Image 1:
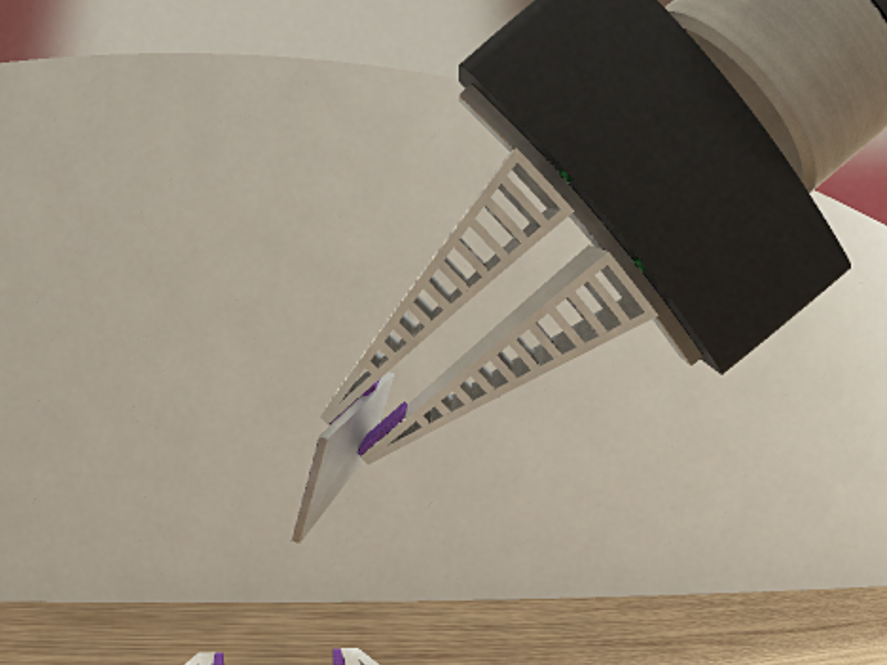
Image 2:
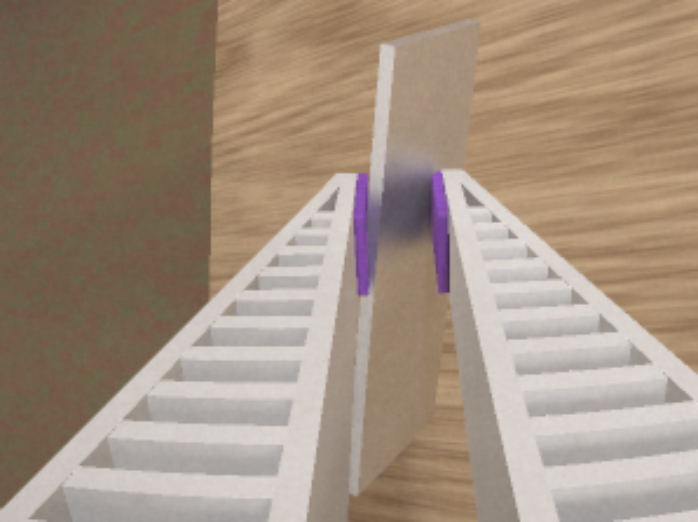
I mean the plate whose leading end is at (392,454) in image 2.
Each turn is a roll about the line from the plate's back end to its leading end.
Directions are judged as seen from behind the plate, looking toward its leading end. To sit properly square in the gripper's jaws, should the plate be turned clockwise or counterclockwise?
counterclockwise
